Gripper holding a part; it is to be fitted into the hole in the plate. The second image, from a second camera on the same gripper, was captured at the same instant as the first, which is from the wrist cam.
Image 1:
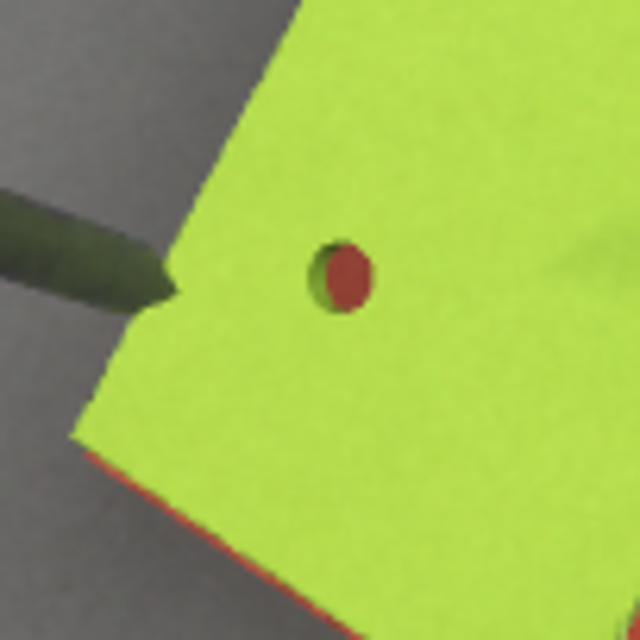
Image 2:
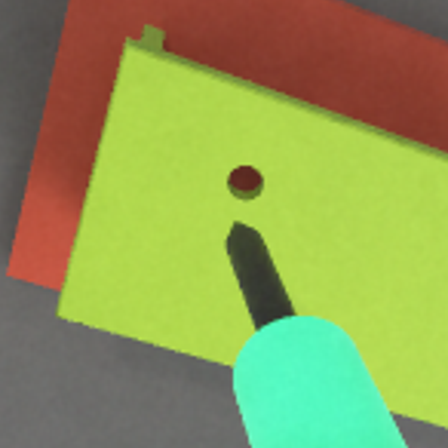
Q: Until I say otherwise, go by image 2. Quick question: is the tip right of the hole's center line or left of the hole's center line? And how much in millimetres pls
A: left, 1.4 mm
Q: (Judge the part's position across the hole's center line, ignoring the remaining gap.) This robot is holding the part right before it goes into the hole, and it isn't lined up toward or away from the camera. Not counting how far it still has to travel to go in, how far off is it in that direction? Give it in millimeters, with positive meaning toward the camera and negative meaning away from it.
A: +2.7 mm
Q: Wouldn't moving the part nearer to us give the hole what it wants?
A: No
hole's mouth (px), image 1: (340, 278)
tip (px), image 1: (173, 292)
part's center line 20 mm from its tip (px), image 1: (20, 240)
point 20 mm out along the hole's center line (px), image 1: (222, 278)
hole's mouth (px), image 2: (245, 183)
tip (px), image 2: (236, 223)
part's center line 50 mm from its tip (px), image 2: (319, 429)
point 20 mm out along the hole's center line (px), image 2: (247, 241)
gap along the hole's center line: 20.8 mm
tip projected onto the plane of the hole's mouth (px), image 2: (235, 164)
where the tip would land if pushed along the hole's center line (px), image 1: (301, 290)
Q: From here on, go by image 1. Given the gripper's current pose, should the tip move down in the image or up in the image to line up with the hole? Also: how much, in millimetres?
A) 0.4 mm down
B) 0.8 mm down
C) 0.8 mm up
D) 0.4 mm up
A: C
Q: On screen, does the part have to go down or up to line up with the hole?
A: Up
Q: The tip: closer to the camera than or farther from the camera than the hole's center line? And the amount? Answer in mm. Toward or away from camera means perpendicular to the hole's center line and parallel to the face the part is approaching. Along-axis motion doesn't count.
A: farther, 2.9 mm
